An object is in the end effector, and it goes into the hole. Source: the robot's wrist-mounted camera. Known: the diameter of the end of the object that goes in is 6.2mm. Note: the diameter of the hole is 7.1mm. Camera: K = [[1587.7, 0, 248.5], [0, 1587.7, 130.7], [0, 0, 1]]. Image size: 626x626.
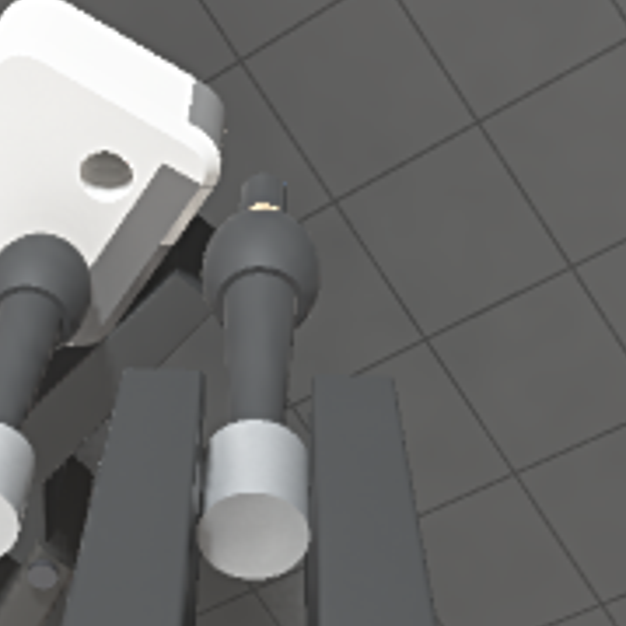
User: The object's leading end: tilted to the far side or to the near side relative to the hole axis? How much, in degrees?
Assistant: 1° to the near side
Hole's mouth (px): (106, 176)
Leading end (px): (264, 190)
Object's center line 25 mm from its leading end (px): (260, 291)
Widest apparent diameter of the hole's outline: 52 px
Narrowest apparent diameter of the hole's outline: 45 px
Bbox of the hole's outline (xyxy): [80, 153, 131, 199]
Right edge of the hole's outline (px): (131, 180)
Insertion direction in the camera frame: [0.04, -0.44, 0.90]
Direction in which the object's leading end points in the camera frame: [0.02, -0.46, 0.89]
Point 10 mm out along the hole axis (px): (96, 211)
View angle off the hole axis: 29°
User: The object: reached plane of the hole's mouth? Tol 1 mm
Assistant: Yes
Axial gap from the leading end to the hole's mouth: 0 mm
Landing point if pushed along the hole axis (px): (264, 190)
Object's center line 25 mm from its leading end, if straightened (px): (257, 287)
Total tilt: 2°
